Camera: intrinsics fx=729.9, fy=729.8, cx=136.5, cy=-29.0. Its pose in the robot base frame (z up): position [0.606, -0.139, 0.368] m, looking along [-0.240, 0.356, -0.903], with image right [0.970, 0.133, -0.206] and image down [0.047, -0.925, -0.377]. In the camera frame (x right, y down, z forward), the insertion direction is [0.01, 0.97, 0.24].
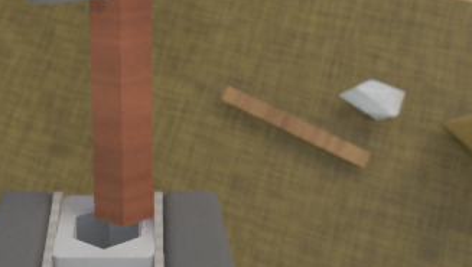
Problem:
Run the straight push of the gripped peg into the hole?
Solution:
Not yet. Swing the gripped peg's back end 3 degrees nearer to the camera, pivoting on its leading end. Shift the gripped peg 3 mm to the left and 3 mm nearer to the camera. Then slide it straight in.
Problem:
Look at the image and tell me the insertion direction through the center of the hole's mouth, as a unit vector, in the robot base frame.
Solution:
[0.00, -0.81, -0.59]
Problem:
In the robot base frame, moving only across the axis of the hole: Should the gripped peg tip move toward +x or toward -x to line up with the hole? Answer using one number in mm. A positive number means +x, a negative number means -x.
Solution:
-2
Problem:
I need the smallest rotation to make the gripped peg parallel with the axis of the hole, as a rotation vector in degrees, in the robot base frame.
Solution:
[3, 0, -1]
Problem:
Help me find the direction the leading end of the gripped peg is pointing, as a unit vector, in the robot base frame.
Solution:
[0.01, -0.84, -0.54]
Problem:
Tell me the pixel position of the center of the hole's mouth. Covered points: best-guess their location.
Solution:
(106, 224)
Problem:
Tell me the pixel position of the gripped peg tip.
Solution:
(123, 209)
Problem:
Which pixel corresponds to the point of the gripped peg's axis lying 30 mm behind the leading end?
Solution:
(120, 11)
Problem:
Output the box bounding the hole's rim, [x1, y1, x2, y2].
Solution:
[72, 205, 138, 245]
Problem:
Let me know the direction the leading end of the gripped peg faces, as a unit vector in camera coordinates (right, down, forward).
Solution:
[0.01, 0.98, 0.18]
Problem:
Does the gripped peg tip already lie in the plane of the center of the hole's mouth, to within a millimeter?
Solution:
yes
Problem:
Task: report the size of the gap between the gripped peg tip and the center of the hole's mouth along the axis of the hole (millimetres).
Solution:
0 mm
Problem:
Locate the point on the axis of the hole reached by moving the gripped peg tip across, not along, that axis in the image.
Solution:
(106, 221)
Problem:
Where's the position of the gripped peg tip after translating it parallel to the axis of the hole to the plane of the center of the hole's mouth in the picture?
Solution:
(123, 212)
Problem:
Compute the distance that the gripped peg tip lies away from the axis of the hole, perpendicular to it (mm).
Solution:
4 mm
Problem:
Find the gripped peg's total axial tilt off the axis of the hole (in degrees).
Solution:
3 degrees
